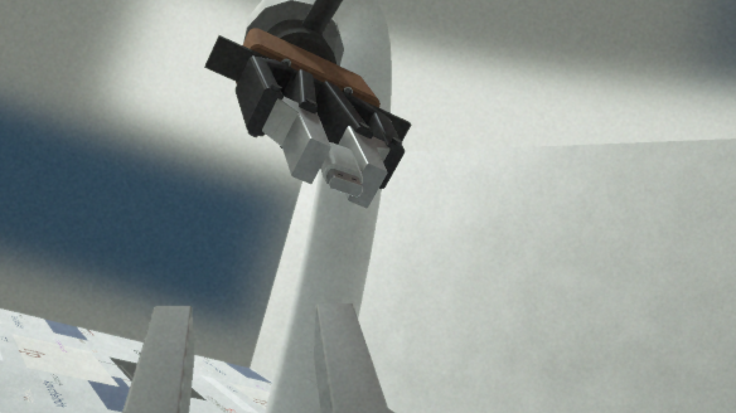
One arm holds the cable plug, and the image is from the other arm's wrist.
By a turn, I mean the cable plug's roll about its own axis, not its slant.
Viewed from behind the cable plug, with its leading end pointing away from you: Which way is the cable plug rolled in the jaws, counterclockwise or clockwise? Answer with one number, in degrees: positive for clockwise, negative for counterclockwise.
5

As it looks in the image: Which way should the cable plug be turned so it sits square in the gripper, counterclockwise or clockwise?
clockwise

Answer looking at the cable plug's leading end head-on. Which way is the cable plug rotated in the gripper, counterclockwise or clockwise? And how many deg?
5 degrees counterclockwise
